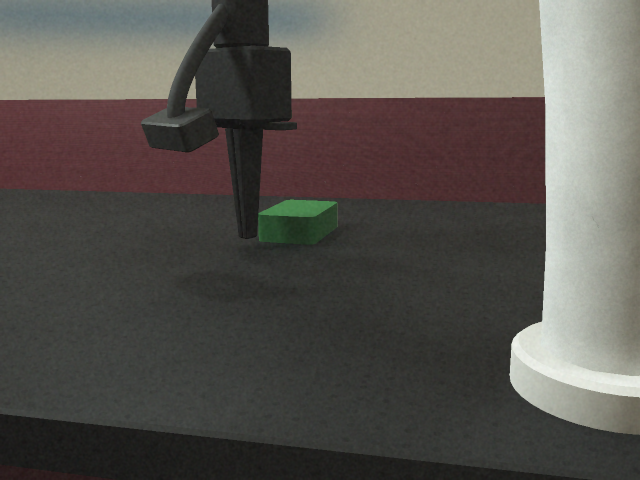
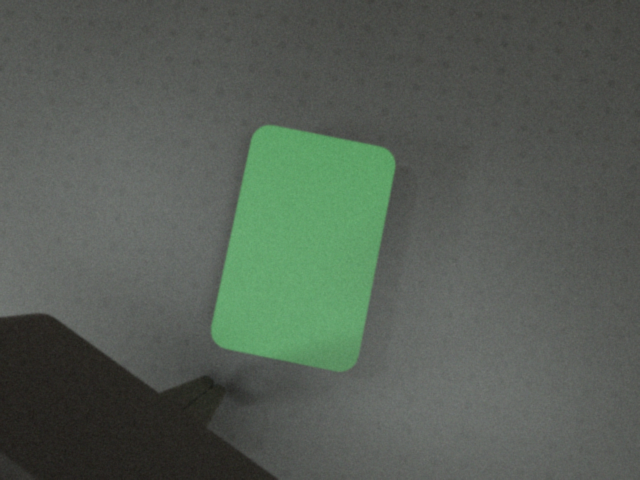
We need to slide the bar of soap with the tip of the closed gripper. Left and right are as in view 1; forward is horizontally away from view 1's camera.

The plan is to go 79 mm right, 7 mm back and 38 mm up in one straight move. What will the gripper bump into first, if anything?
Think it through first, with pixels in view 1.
Path of the gripper's tip: [248, 237] to [333, 197]
Height above the table: 9 mm to 47 mm
Nothing is in the way.
Answer: Nothing
